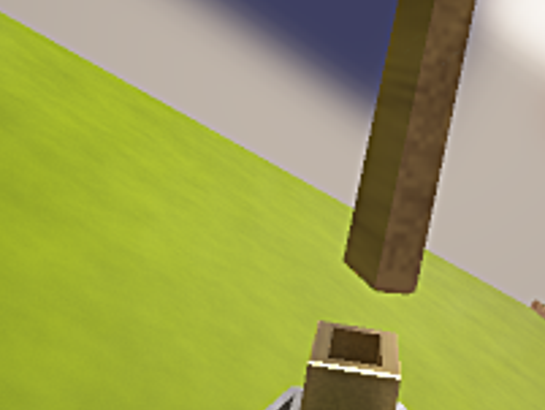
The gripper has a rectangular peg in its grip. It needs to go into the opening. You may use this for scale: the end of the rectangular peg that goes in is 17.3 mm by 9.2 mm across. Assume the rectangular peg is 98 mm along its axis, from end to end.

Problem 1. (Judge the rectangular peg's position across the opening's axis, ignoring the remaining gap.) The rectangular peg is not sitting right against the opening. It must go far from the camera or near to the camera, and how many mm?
Near to the camera, by 9 mm.

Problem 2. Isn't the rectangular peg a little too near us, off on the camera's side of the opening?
No

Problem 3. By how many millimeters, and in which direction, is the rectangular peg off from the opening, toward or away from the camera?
9 mm away from the camera

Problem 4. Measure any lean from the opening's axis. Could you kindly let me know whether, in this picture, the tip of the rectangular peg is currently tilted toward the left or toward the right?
The tip is tilted toward the left.

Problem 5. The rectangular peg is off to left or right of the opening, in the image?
Right

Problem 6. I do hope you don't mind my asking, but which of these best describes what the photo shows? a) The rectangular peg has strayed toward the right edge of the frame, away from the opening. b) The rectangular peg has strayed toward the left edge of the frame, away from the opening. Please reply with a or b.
a
